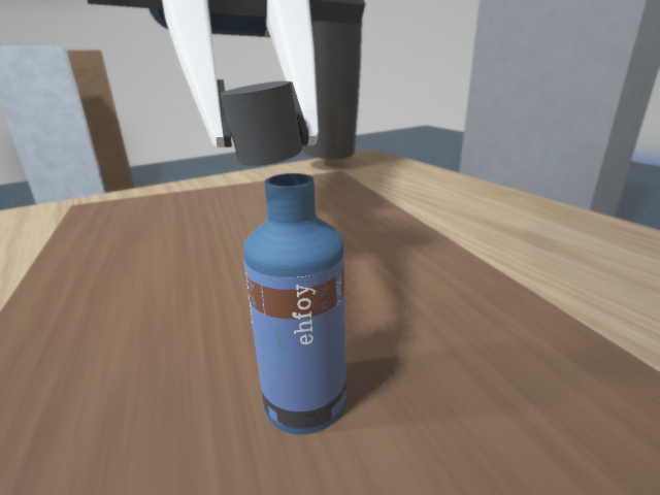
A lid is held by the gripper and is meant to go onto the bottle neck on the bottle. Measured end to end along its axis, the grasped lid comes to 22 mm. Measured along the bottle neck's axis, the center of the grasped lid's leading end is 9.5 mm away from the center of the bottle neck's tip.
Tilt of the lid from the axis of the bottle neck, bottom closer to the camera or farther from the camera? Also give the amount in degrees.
2 degrees farther
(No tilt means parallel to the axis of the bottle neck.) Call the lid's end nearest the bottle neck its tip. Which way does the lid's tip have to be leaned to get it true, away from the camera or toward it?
Toward
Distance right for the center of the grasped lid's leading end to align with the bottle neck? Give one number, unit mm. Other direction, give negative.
6
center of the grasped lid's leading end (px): [270, 154]
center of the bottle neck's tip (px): [289, 179]
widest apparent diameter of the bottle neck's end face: 50 px
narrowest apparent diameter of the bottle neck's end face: 14 px
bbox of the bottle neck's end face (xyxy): [264, 172, 313, 187]
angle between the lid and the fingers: 62 degrees
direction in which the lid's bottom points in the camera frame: [0.14, 0.88, 0.46]
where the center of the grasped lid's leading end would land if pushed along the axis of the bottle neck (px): [273, 181]
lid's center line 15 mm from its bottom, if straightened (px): [266, 110]
